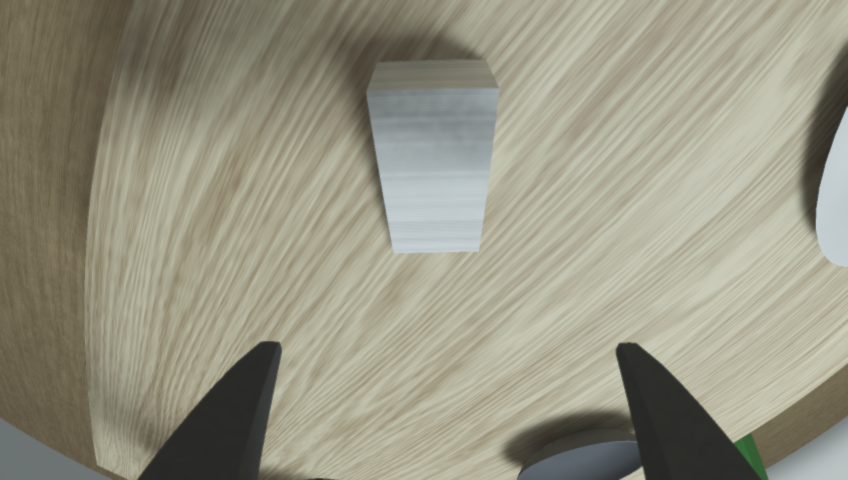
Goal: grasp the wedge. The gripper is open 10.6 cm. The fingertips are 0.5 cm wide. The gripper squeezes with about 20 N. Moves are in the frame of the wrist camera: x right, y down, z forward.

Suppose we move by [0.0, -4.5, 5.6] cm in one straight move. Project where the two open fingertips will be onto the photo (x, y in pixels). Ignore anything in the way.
[321, 210] and [566, 214]

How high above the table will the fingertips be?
2.2 cm

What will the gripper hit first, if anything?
Nothing

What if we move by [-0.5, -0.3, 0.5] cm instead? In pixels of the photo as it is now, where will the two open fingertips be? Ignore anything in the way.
[270, 331] and [597, 334]

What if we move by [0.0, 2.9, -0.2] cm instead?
[285, 431] and [611, 429]

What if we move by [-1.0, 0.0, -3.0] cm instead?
[209, 369] and [631, 375]

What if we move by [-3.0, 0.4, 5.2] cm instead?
[254, 324] and [499, 331]

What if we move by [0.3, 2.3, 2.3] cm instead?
[311, 390] and [594, 389]

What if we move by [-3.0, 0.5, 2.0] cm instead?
[224, 342] and [515, 351]

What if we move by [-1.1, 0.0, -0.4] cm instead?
[243, 345] and [590, 351]
